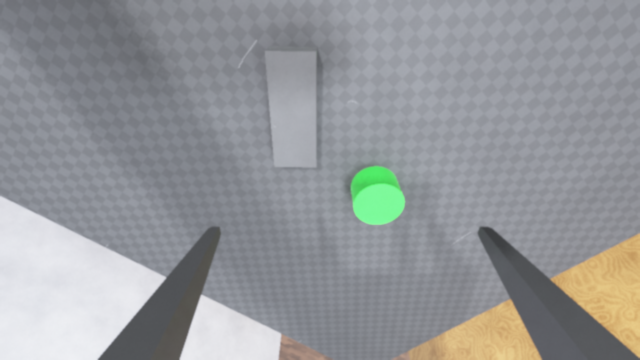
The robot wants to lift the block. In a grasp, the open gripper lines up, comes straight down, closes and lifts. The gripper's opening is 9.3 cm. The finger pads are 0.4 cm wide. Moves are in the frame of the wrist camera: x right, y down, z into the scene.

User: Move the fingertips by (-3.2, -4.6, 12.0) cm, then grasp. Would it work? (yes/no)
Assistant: no
